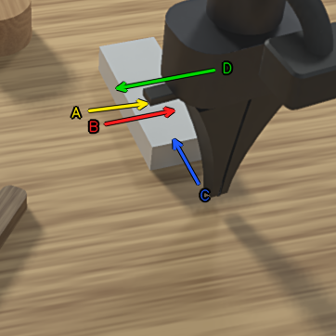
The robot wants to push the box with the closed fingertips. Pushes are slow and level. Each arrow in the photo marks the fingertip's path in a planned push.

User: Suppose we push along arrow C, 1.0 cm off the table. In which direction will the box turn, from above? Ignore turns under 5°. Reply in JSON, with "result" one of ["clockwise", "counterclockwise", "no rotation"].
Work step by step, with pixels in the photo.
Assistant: The push goes from (198, 183) to (174, 140).
In the photo, it goes mostly up.
The center of mass is at (152, 99).
The push's line passes through the center of mass.
Pushing up, through the center of mass, slides it with almost no turn.
Answer: {"result": "no rotation"}
